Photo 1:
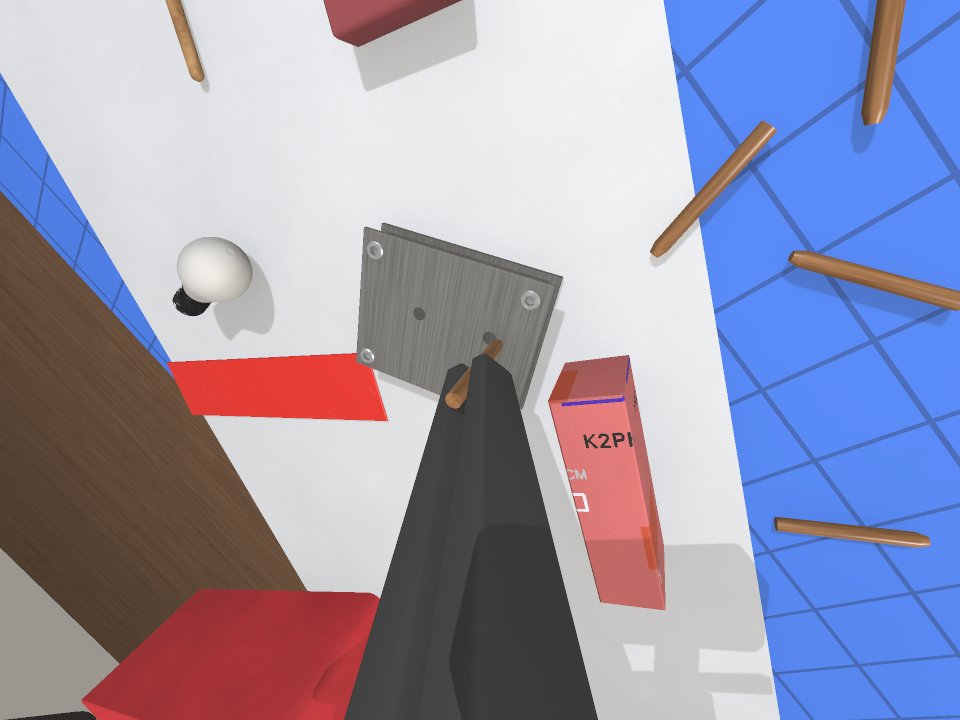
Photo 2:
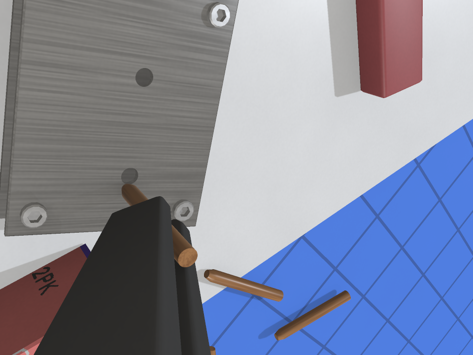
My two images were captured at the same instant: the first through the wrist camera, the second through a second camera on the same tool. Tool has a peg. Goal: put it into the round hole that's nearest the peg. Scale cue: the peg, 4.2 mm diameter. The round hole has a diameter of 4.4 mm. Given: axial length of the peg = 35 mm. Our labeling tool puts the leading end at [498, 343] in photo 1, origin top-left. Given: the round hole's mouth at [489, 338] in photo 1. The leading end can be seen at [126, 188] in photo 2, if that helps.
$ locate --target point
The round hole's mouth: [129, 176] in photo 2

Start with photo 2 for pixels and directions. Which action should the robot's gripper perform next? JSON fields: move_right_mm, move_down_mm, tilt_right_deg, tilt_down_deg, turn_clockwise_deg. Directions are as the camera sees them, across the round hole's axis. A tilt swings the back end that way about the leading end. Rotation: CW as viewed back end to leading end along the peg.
{"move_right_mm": 1.1, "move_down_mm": -3.0, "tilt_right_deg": 1, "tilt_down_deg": -1, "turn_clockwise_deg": 0}

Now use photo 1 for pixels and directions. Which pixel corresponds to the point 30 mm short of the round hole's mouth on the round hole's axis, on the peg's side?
[448, 381]

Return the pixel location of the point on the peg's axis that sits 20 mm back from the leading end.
[475, 372]

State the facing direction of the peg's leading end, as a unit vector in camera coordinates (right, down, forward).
[0.34, -0.42, 0.84]

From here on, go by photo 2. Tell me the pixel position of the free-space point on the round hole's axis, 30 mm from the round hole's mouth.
[183, 227]

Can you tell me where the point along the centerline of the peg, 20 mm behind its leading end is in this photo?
[157, 223]

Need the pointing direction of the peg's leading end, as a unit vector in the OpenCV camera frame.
[-0.51, -0.36, 0.78]

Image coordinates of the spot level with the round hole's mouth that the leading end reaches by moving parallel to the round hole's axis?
[126, 188]

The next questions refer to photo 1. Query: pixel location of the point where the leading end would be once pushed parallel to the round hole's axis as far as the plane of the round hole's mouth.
[498, 343]
